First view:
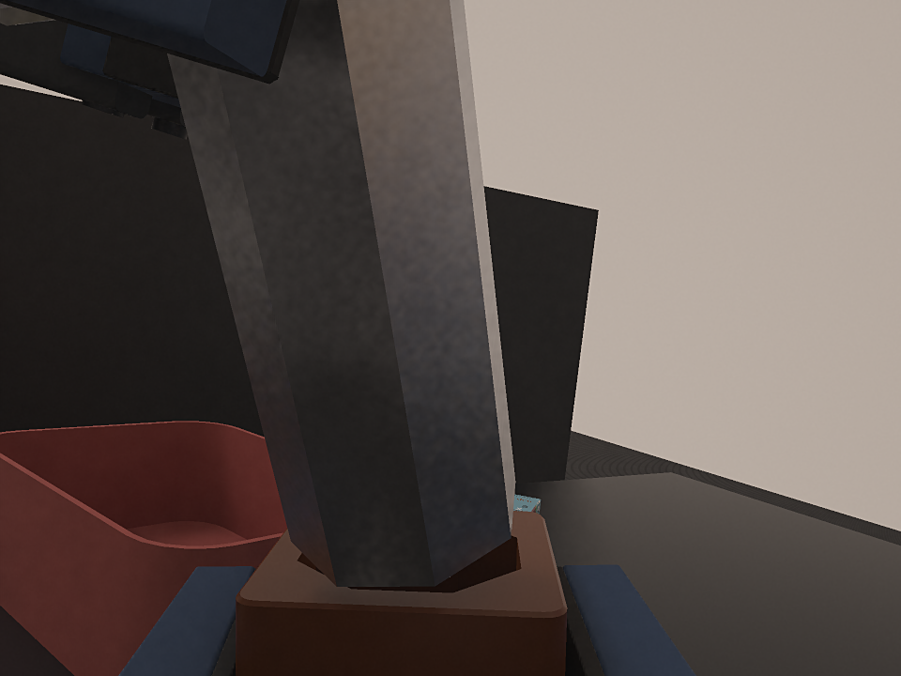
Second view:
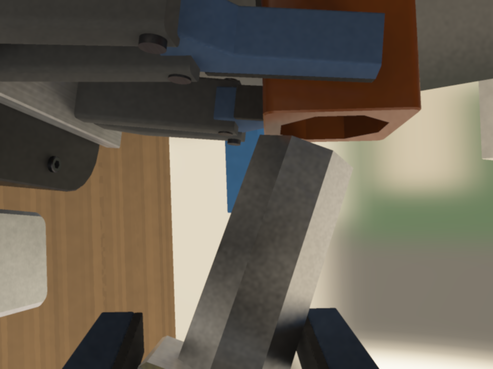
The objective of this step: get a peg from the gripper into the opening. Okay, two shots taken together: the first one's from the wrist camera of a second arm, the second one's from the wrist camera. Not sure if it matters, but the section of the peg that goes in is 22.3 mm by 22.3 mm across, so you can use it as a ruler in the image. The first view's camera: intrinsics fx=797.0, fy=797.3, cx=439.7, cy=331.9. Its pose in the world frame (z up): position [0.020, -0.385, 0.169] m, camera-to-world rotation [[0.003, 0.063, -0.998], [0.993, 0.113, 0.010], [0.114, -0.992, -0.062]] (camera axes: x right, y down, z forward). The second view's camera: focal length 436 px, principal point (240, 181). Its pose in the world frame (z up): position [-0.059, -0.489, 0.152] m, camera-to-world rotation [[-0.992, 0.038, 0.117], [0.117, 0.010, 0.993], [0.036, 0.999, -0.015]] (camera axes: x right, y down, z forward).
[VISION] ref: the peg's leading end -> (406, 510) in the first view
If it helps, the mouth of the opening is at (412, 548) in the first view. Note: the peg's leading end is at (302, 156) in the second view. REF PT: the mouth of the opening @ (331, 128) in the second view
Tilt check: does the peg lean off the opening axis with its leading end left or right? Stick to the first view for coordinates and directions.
right
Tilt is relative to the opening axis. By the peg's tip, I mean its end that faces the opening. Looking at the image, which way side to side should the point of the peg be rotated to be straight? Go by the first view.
Left
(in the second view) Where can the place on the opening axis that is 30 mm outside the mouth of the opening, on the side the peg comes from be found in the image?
(335, 257)
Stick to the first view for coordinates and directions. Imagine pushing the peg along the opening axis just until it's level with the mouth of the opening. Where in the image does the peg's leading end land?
(405, 571)
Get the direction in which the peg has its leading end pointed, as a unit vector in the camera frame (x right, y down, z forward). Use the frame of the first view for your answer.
[0.13, 0.91, 0.40]
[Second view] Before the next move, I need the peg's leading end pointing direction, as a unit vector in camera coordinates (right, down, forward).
[0.34, -0.92, 0.21]
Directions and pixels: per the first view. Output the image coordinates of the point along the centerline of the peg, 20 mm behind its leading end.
(375, 337)
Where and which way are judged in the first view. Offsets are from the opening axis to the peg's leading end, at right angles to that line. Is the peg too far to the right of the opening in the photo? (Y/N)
N
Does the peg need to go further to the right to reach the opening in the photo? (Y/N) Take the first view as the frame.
Y
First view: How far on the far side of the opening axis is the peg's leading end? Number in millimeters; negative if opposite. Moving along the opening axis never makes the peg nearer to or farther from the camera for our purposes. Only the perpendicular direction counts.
-7
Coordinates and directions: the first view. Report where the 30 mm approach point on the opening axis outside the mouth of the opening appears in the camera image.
(416, 283)
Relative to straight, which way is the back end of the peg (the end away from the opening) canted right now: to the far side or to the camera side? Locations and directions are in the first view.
Camera side
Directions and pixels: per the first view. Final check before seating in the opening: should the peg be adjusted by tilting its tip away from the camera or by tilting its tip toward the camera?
It should be adjusted by tilting its tip 19° toward the camera.
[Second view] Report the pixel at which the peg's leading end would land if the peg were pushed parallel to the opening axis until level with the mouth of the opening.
(301, 129)
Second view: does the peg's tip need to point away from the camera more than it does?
no
